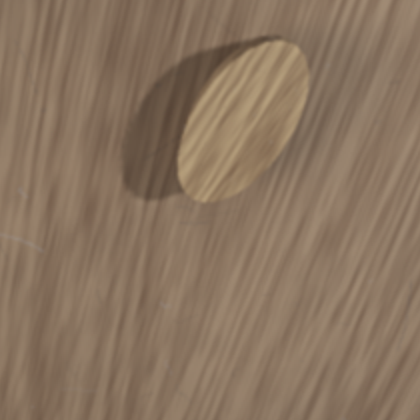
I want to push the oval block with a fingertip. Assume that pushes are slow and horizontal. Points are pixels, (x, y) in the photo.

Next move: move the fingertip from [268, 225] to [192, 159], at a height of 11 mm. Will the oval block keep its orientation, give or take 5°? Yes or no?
No
